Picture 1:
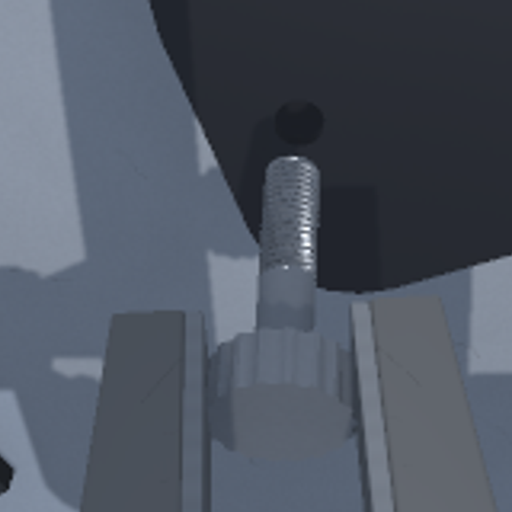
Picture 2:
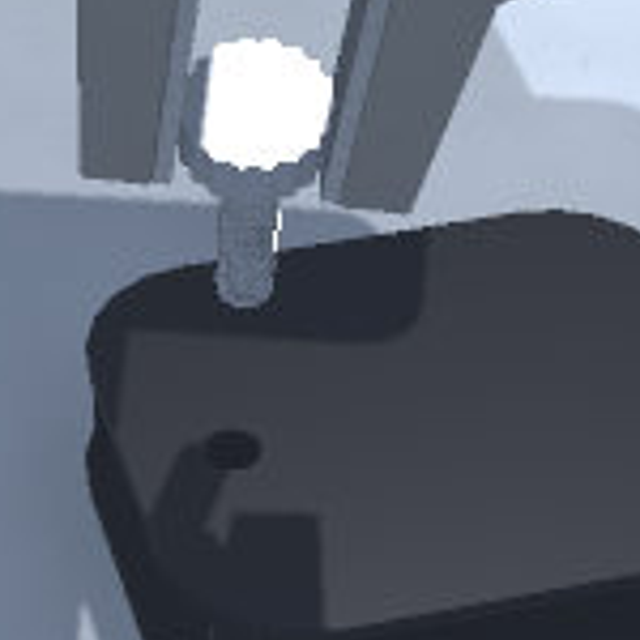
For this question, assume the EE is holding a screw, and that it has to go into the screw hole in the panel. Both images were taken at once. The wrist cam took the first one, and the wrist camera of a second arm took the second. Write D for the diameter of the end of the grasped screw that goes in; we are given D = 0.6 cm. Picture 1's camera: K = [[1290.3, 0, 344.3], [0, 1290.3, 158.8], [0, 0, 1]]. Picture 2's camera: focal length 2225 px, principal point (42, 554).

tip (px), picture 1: (292, 172)
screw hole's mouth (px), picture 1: (299, 123)
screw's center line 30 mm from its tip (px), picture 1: (280, 414)
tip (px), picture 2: (244, 284)
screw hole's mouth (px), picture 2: (232, 449)
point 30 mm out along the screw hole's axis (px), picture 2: (247, 228)
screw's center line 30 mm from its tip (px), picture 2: (255, 109)
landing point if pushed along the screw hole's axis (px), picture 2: (234, 422)
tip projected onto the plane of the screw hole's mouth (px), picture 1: (298, 92)

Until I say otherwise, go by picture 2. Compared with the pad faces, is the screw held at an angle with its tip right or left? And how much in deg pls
right, 5°

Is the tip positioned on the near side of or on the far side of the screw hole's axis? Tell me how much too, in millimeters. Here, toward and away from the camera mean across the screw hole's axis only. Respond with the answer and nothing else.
far side, 4 mm

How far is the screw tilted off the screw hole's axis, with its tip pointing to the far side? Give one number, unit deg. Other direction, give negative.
19

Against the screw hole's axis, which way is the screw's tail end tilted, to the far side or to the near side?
near side

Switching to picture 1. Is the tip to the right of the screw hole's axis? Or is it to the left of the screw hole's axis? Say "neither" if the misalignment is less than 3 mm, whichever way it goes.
neither
